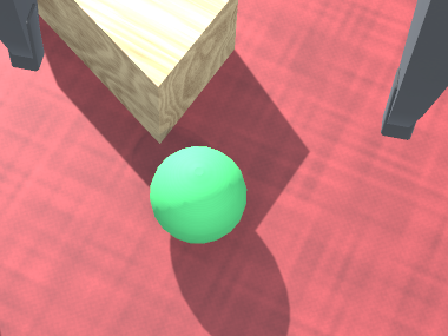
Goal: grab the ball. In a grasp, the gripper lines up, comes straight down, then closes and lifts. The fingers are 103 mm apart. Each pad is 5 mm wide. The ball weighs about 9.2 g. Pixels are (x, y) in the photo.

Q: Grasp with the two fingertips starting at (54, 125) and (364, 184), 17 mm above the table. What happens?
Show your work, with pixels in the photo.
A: Way in: clear.
The fingers overlap it by 8 mm from their tips.
They meet a corner or a slope.
That's too steep for friction to hold.
Answer: It slips out as the fingers close.
